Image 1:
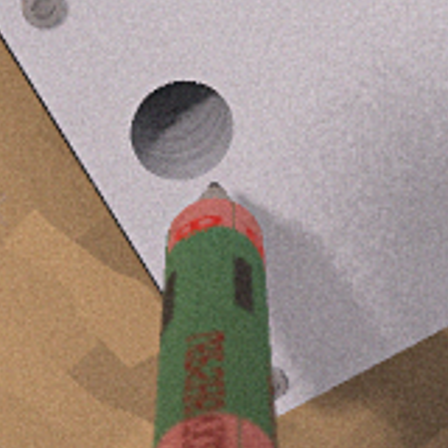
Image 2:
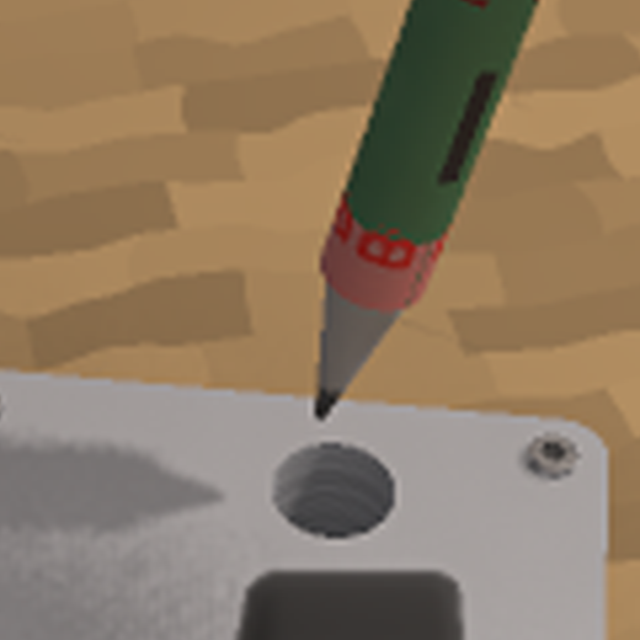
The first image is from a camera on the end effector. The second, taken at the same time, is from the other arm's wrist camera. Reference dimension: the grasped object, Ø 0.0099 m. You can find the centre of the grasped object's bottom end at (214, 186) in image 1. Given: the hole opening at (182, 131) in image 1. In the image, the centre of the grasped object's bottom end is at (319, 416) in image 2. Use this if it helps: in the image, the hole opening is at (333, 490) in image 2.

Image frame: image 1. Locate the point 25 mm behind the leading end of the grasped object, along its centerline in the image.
(214, 270)
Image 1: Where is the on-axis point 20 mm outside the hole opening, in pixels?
(211, 210)
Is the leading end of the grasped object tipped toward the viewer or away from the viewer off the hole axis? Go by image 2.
toward
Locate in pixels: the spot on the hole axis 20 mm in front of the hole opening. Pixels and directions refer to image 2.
(349, 349)
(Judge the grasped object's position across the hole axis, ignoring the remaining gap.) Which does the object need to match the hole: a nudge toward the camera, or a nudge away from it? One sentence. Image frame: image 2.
It needs a nudge away from the camera.
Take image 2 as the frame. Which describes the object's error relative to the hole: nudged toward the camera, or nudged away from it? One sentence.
It's nudged toward the camera.
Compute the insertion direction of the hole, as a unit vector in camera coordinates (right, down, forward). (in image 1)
[-0.17, -0.63, 0.76]
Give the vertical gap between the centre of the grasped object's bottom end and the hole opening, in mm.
11.5
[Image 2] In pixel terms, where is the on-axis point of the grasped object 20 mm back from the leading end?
(378, 258)
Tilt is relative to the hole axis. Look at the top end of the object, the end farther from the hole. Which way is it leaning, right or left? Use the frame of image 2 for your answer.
Right
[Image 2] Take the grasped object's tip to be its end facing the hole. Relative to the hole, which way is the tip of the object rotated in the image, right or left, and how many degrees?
Left, 10.6 degrees
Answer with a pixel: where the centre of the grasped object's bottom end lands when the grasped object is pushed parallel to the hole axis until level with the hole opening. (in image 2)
(311, 495)
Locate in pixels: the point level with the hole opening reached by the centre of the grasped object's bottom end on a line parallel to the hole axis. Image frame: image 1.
(197, 142)
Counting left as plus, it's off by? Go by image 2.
2.0 mm
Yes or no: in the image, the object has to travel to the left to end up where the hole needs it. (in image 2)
No
